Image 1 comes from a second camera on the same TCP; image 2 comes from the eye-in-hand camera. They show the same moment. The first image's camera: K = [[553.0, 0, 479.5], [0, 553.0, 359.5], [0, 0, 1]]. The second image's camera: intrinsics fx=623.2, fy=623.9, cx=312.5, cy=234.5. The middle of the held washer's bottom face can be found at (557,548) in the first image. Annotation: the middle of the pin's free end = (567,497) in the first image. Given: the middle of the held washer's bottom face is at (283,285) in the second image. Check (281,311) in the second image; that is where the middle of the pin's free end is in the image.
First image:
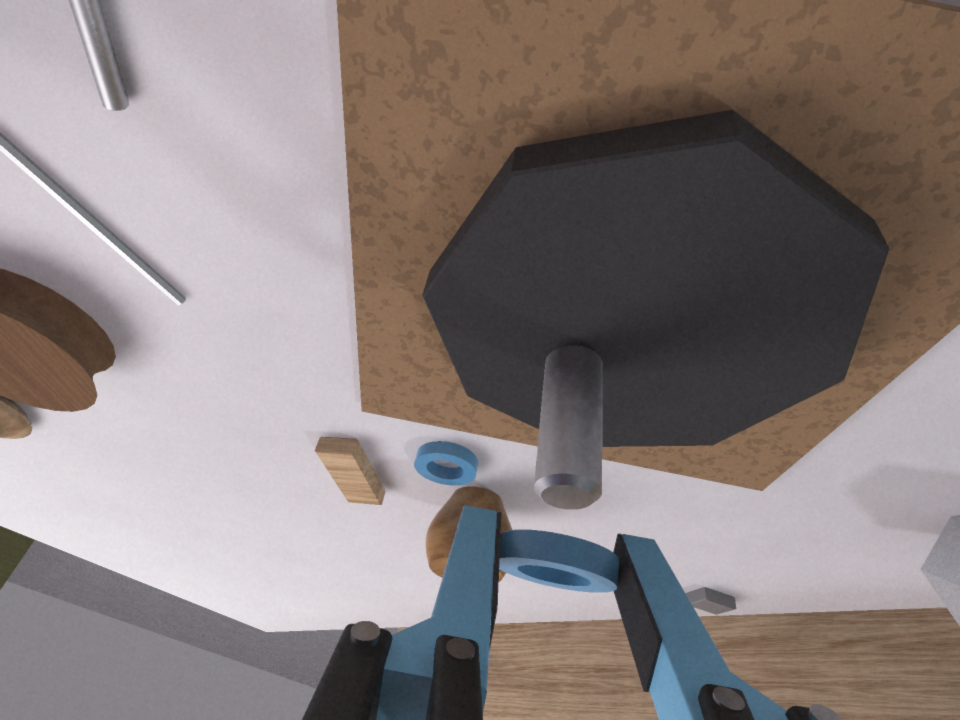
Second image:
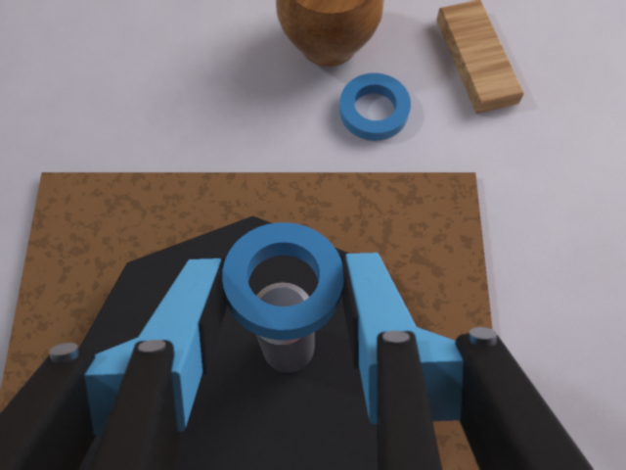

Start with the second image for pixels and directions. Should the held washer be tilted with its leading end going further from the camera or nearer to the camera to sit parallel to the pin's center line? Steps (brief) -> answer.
If it were straight, the held washer would be seen about 18° from end-on
It's seen about 27° from end-on
Its back end leans 27 - 18 = 9° further from the camera, so its leading end points nearer to the camera
=> further
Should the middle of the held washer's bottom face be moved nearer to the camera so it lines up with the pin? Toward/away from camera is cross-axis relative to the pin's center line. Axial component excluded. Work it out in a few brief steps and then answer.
The second image: leading end at (283,285), pin at (281,311)
The first image: leading end at (557,548), pin at (567,497)
Let g be the gap along the axis, d the offset away from the second image's camera, and s the offset to the right in the second image
s ≈ 1.6 mm
In the second image it looks 6.2 mm out along the axis: 0.27 g + 0.96 d - 0.02 s = 6.2
In the first image it looks 12.5 mm out along the axis: 0.89 g + 0.45 d - 0.02 s = 12.5
Solving: g = 12.6 mm, d = 3.0 mm
=> yes
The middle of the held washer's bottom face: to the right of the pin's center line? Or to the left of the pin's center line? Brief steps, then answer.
Leading end at (283,285), pin at (281,311)
Gap along the axis ≈ 12.5 mm
Pushed straight on, it lands at (285,299)
Its miss has a component of 6.0 px to the right
Scale that way ≈ 3.68 px/mm
Offset = 6.0 / 3.68 = 1.6 mm
=> right
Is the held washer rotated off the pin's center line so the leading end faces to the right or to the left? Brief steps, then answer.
Leading end at (283,285)
10 mm back along its center line: (283,266)
If it were straight, that would be at (281,273)
The difference has a component of 3.3 px to the right
At about 4.16 px/mm, that's 3.3 / 4.16 = 0.8 mm
Its back end leans asin(0.8 / 10) = 5° that way, so its leading end points to the left
=> left
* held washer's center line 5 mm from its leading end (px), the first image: (554,569)
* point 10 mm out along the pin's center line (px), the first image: (565,534)
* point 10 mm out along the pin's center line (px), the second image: (279,300)
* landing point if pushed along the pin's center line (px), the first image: (560,502)
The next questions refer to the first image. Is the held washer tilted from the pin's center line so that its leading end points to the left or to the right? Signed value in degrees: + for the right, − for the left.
+5
